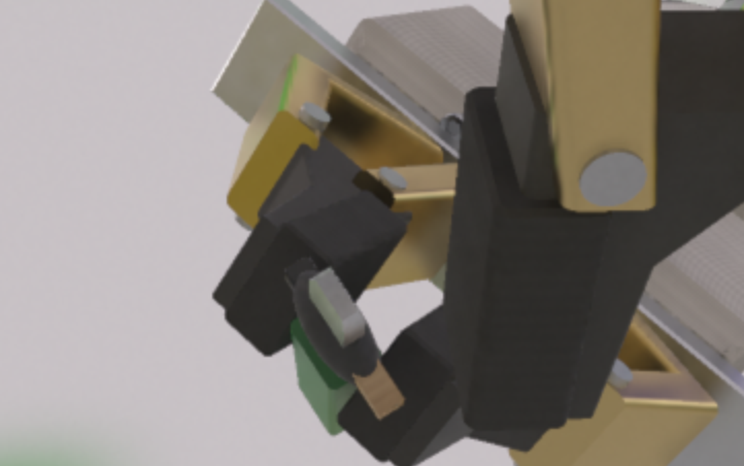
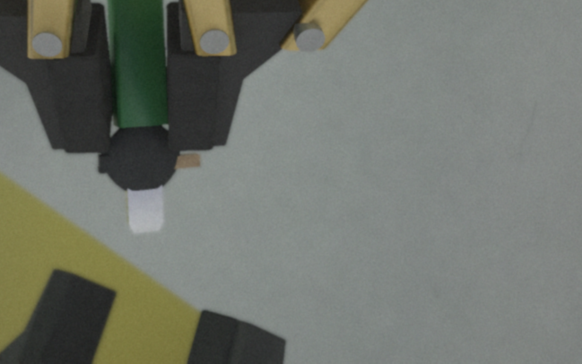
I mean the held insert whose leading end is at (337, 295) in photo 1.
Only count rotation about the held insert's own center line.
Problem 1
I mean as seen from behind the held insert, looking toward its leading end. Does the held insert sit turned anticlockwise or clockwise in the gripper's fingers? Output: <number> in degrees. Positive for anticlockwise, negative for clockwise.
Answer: 14.4

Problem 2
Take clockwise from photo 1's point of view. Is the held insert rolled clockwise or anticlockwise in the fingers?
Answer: Clockwise

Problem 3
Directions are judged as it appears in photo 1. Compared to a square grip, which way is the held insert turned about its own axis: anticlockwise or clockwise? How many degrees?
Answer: Clockwise, 14.4°
